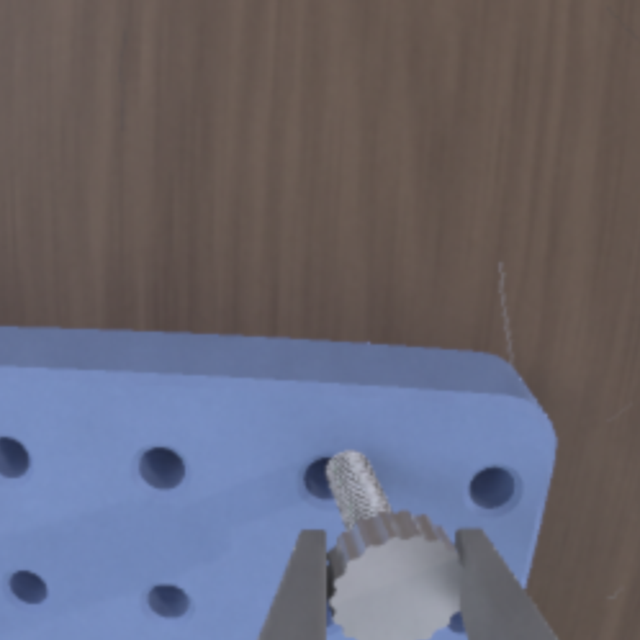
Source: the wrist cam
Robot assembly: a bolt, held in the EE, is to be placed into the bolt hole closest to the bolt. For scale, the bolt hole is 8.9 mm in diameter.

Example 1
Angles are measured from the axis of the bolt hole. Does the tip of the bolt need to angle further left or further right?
Further right
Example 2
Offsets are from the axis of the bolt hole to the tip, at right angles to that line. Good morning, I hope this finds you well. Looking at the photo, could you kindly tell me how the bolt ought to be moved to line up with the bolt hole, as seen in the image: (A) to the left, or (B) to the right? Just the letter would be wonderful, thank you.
A
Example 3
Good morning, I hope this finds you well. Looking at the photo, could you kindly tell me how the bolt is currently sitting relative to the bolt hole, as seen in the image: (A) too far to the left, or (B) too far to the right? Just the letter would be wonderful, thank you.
B
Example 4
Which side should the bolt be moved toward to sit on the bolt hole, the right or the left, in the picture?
left
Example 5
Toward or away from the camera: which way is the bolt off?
Toward the camera
